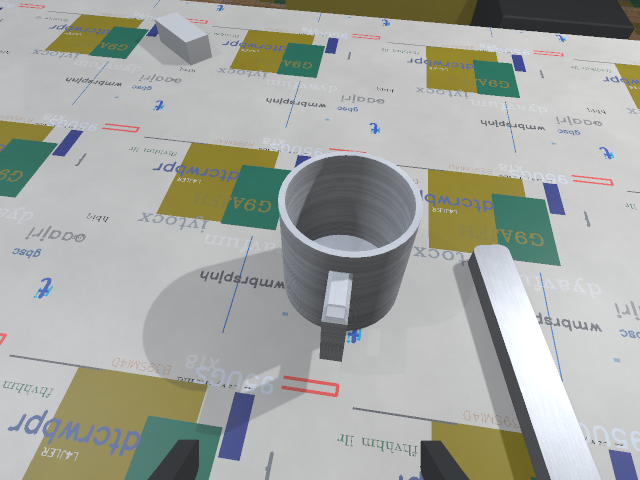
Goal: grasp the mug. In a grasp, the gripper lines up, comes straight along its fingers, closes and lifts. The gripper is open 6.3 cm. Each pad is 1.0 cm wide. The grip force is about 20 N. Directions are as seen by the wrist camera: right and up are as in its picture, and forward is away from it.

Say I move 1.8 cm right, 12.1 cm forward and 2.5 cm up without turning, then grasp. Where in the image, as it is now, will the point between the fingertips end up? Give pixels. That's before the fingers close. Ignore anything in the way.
[346, 302]

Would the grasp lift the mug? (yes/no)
yes

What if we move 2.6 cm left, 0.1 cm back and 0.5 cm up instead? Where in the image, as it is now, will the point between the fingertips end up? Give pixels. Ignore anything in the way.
[219, 436]

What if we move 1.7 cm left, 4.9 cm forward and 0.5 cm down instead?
[270, 405]

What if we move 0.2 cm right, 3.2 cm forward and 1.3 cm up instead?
[318, 374]
